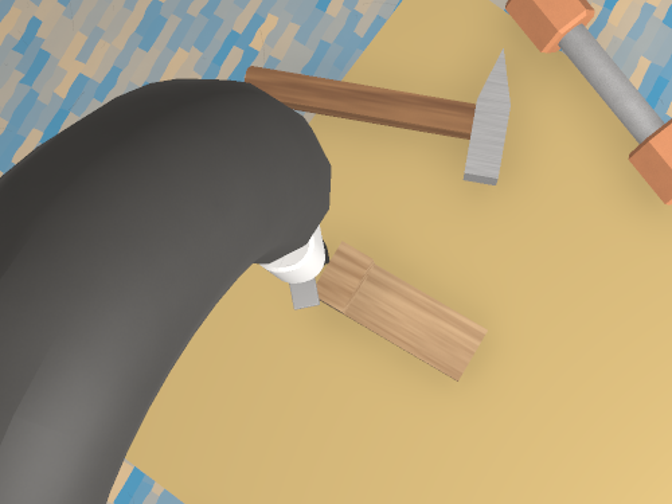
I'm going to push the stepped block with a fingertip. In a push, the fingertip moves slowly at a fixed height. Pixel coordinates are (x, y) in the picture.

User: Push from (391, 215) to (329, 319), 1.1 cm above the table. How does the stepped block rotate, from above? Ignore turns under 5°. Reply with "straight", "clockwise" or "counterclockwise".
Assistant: counterclockwise
